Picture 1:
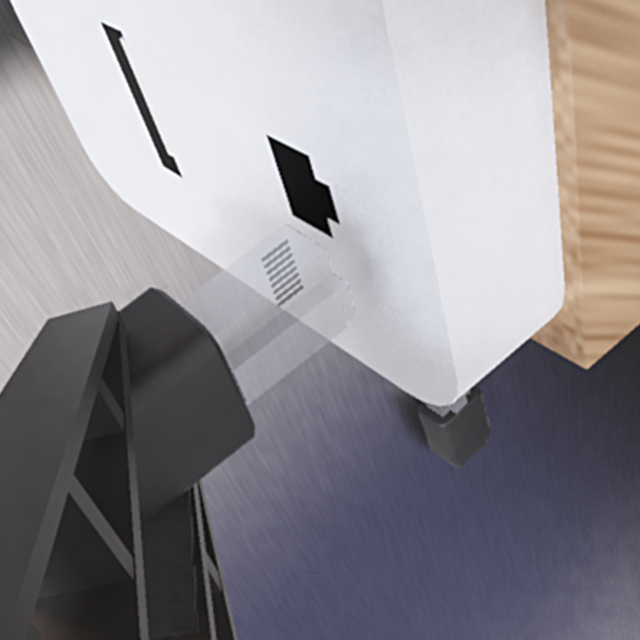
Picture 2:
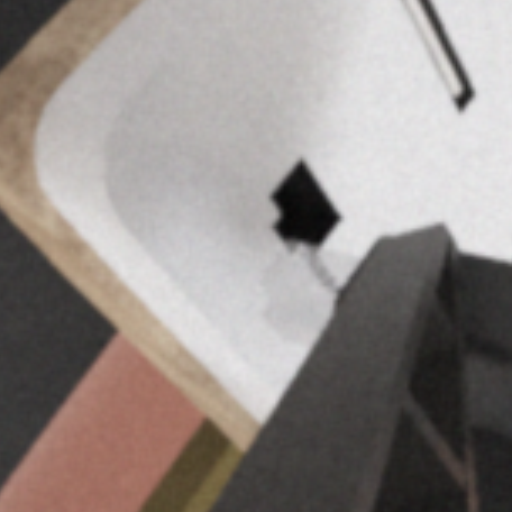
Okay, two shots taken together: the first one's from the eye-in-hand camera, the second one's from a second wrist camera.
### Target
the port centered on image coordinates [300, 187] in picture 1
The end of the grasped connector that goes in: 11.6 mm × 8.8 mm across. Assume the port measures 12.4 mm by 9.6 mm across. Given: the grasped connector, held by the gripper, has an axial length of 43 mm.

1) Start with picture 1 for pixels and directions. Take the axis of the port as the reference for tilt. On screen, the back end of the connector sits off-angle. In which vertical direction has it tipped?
Up
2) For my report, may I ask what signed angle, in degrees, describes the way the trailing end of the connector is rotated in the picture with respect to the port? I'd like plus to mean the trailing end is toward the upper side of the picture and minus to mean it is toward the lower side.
+2°
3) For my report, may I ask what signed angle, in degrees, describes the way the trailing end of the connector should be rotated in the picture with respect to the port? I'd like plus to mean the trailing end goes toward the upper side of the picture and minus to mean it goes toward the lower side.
-2°
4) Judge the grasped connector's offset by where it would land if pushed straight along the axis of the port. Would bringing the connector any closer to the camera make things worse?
Yes
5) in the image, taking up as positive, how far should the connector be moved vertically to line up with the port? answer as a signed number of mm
+8.7 mm
